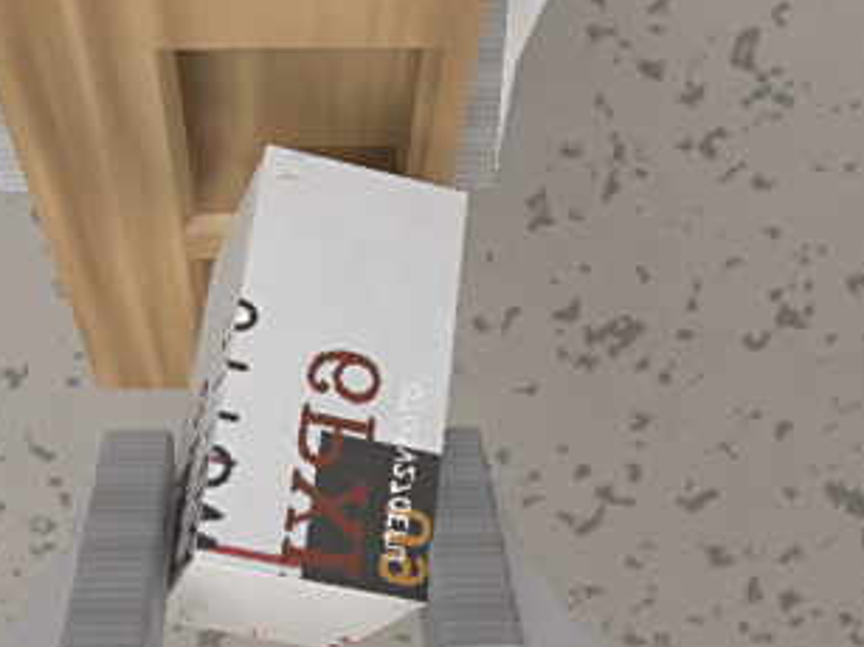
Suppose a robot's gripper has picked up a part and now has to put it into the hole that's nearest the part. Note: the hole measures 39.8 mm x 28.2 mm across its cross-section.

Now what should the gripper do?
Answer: Tilt the part's rear end 9° to the right, pivoting on its leading end. Turn it 13° anticlockwise, as seen from its rear end. Shift the part 4 mm to the left. Then push it straight in.
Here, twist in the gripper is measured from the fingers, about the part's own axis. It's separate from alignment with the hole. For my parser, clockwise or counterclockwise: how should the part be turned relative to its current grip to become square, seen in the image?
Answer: counterclockwise
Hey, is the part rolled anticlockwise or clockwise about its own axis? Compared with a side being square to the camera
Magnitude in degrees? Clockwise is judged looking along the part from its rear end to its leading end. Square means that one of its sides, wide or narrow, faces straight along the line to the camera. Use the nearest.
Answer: Clockwise, 11°
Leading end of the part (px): (330,231)
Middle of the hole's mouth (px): (299,151)
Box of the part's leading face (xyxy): [213, 142, 467, 302]
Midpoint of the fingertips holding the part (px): (293,472)
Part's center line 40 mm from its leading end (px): (281,560)
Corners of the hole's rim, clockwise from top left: (173,59), (426,57), (401,224), (196,227)
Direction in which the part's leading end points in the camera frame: [0.13, -0.89, 0.45]
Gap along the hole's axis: 11 mm
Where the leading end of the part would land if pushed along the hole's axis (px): (327,151)
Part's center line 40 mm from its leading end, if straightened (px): (340,562)
